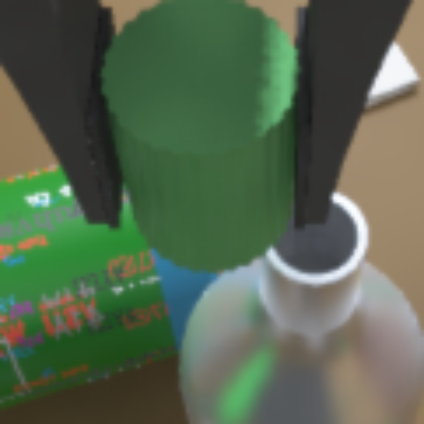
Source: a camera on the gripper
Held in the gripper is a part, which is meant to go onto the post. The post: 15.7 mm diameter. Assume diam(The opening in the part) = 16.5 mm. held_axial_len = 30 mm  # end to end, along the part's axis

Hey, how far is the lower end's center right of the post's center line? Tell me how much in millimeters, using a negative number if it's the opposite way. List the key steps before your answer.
Lower end at [212, 200], post at [314, 234]
Gap along the axis ≈ 10.4 mm
Pushed straight on, it lands at [216, 235]
Its miss has a component of 98.4 px left
Scale that way ≈ 6.88 px/mm
Offset = 98.4 / 6.88 = 14.3 mm
So: -14.3
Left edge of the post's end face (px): [260, 234]
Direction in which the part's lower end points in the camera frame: [0.00, 0.46, 0.89]
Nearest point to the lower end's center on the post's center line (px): [317, 199]
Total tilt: 0°
